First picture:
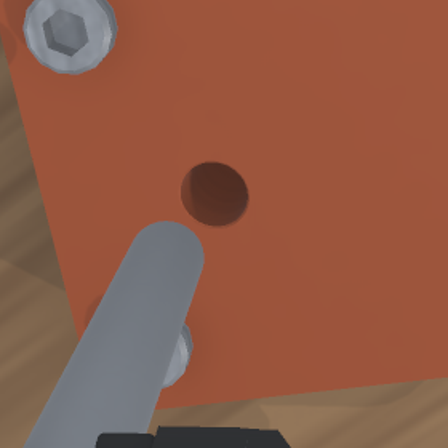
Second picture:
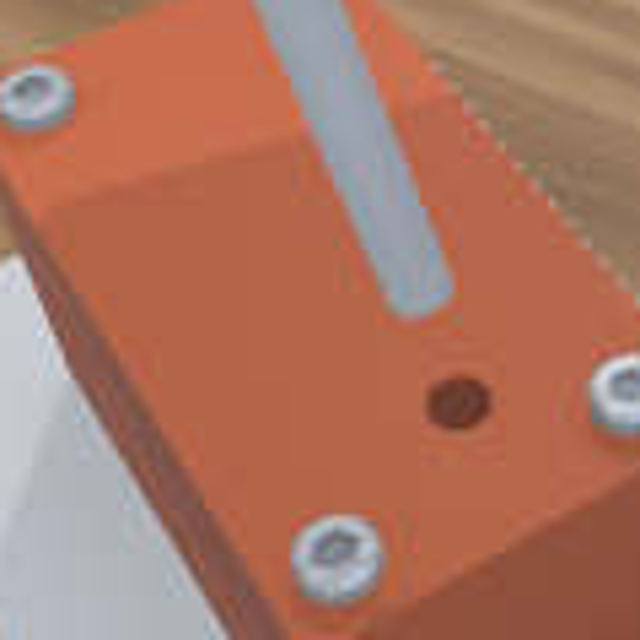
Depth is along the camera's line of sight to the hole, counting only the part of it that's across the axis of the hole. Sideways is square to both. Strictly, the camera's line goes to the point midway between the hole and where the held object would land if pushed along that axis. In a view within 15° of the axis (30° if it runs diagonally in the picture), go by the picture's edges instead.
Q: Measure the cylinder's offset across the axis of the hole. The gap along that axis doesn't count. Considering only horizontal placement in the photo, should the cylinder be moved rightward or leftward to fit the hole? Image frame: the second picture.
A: It should be moved rightward.
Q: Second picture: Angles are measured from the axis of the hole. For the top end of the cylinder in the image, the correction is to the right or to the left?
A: right
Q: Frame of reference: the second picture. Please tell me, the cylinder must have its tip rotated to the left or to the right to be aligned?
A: To the left.
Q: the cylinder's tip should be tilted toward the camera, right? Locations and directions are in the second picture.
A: no
